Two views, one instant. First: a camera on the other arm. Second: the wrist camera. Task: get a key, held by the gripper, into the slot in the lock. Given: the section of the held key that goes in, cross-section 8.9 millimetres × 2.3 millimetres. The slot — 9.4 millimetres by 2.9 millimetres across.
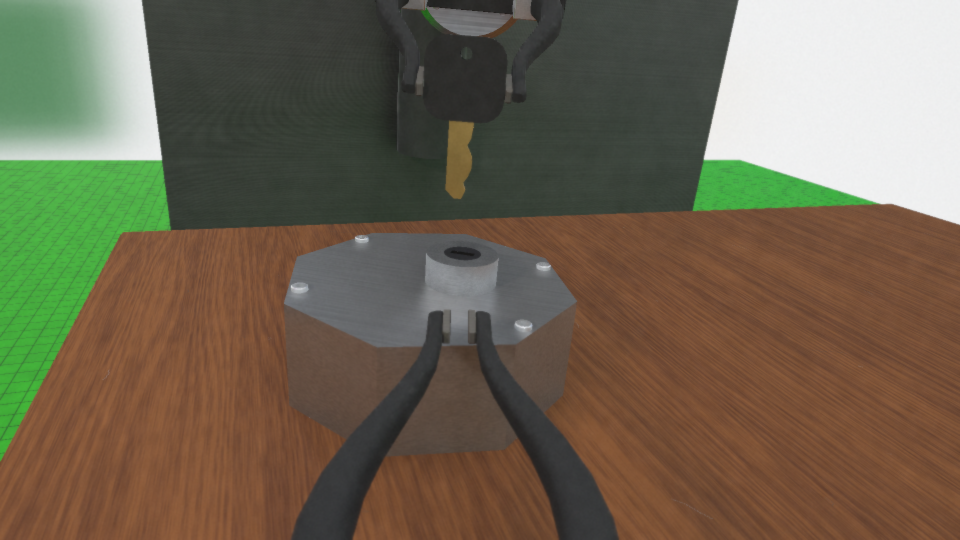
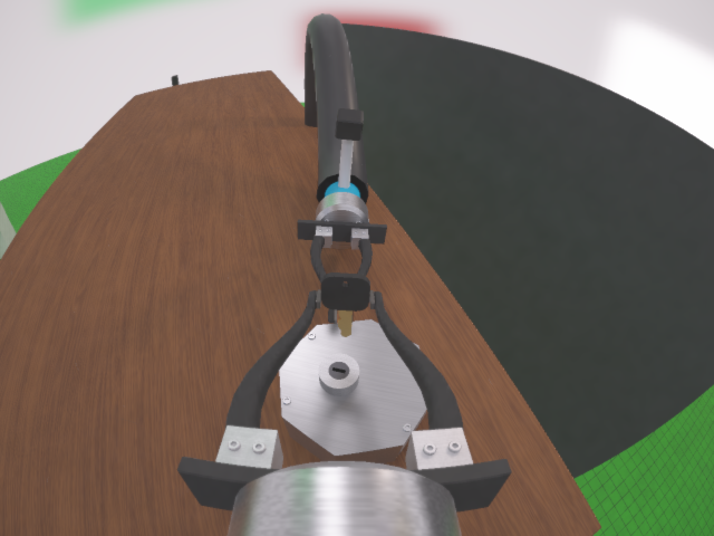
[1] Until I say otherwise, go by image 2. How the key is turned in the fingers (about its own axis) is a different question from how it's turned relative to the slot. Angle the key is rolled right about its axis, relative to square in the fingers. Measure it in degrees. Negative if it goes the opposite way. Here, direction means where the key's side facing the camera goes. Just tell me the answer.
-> -3.5
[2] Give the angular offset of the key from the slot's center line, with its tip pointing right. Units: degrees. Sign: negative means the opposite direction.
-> 0.0
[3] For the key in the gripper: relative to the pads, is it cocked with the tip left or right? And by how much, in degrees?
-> Left, 0.5 degrees
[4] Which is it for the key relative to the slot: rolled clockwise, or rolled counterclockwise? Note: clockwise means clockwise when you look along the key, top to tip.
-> Counterclockwise
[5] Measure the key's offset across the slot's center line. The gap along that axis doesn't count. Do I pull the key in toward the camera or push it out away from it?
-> Pull it in toward the camera, 11.8 mm.
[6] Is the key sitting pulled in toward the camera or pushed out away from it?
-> Pushed out away from the camera, 11.8 mm.
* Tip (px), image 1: (457, 197)
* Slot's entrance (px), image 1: (462, 253)
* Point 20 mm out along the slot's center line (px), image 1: (465, 205)
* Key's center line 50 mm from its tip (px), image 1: (466, 52)
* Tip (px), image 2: (344, 335)
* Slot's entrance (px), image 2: (339, 370)
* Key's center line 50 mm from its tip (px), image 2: (345, 281)
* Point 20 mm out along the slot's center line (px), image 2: (338, 355)
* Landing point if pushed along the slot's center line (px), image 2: (344, 356)
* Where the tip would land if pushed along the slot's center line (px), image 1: (453, 263)
